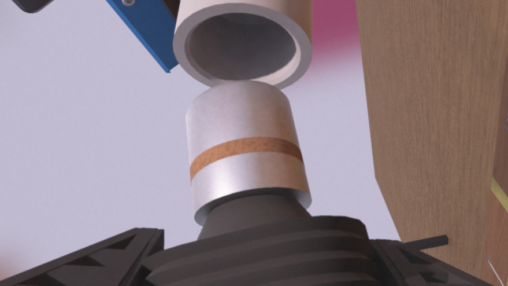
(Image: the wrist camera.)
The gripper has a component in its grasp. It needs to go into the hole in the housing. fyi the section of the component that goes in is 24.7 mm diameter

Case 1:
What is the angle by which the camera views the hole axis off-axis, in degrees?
50.9

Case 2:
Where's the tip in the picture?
(238,111)

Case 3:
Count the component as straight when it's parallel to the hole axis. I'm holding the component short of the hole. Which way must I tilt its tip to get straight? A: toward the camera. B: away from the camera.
A

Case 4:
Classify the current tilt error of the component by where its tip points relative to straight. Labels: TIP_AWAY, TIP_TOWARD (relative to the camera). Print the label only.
TIP_AWAY

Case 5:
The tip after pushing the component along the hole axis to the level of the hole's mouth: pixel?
(242,66)

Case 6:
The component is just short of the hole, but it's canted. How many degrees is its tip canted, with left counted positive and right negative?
+11.9°

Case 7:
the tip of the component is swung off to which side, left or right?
left

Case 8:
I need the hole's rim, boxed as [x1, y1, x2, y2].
[188, 16, 296, 86]

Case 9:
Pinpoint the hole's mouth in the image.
(242,55)

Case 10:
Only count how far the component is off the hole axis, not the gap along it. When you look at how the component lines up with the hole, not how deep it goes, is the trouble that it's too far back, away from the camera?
Yes

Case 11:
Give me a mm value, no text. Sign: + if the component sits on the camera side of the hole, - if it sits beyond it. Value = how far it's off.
-4.3

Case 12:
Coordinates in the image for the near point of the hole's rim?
(246,16)

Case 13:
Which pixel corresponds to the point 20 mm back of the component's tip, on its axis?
(250,189)

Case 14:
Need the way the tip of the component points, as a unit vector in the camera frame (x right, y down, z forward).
[-0.15, -0.87, 0.47]

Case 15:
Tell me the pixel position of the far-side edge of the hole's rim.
(239,86)

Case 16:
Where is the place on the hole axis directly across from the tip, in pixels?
(238,101)

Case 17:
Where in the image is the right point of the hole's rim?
(295,60)
